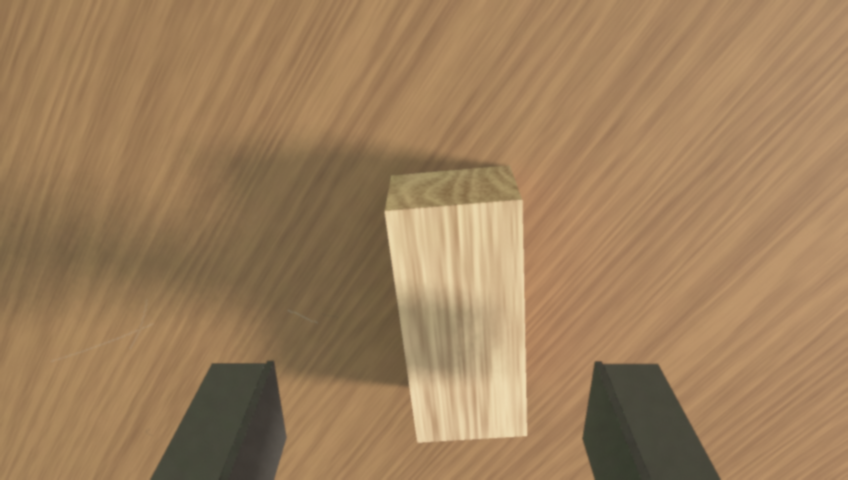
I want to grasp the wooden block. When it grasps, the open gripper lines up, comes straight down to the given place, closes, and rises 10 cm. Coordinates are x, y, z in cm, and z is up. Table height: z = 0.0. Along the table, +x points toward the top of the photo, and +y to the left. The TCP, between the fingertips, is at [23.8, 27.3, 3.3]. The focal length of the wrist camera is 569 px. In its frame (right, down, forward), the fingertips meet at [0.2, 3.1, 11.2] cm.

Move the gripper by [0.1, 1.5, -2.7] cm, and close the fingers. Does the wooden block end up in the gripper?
No
